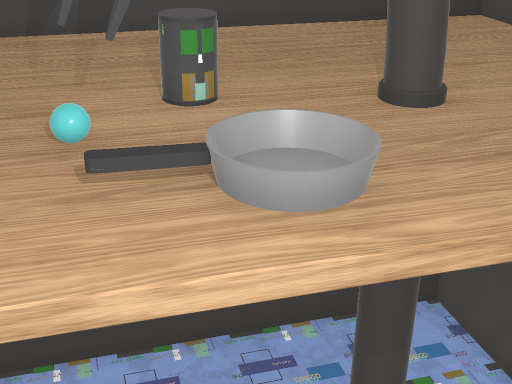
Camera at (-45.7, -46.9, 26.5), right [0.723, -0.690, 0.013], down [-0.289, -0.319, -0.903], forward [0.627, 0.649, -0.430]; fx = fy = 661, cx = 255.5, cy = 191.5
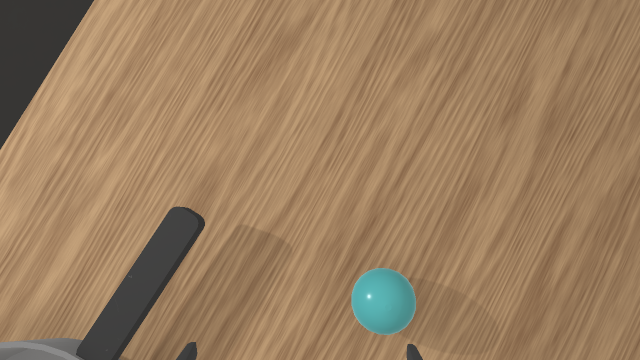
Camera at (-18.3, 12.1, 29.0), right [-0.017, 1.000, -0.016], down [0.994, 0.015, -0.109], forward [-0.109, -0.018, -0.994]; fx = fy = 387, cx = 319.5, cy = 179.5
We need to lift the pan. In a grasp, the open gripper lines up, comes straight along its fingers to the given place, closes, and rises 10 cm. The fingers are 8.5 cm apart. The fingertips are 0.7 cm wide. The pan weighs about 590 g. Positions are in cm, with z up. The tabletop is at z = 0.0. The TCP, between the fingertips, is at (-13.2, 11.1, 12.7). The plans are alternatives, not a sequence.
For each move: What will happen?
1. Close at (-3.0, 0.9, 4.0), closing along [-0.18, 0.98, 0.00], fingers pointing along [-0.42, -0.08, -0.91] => It swings in the fingers, since they grip too far from its center of mass.
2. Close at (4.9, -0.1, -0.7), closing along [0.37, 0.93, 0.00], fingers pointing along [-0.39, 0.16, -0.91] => A finger hits the pan on the way in.
